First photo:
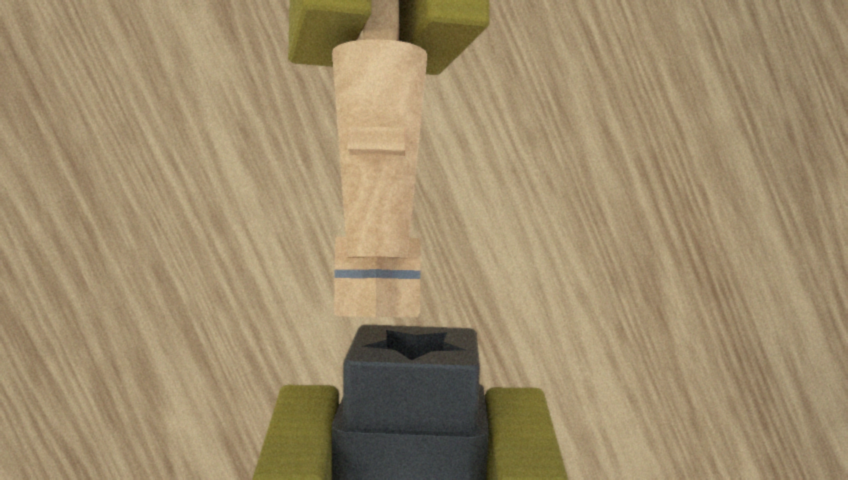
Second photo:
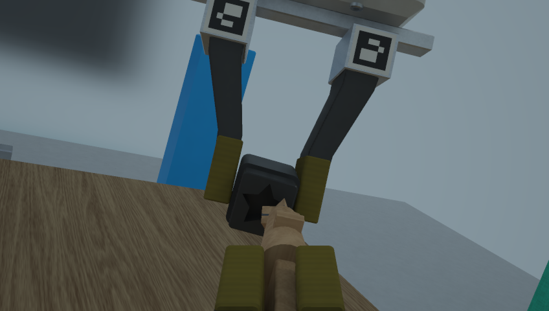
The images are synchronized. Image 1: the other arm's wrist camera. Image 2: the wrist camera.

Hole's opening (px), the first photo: (414, 343)
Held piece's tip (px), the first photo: (377, 316)
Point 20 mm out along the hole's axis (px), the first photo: (417, 209)
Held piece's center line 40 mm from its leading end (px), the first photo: (381, 50)
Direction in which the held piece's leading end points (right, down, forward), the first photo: [-0.01, 1.00, -0.07]
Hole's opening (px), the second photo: (263, 207)
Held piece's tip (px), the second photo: (279, 215)
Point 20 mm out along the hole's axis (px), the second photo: (263, 223)
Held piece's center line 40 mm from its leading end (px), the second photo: (279, 290)
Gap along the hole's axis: 3.9 mm
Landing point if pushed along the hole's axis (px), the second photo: (279, 211)
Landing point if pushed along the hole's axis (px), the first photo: (376, 341)

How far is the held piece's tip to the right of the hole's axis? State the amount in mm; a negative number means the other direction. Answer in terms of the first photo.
-5.6

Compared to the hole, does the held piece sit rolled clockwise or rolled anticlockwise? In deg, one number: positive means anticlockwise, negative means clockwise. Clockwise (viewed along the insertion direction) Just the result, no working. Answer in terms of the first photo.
+3

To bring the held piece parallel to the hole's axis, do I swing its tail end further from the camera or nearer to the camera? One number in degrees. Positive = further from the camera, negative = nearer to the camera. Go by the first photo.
-13

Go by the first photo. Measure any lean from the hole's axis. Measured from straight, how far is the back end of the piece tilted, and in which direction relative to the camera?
13°, away from the camera

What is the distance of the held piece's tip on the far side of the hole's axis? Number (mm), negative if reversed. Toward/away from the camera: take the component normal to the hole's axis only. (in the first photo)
+0.5

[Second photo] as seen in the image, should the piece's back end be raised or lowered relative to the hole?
it should be raised.

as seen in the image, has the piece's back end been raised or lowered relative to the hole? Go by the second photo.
it's been lowered.
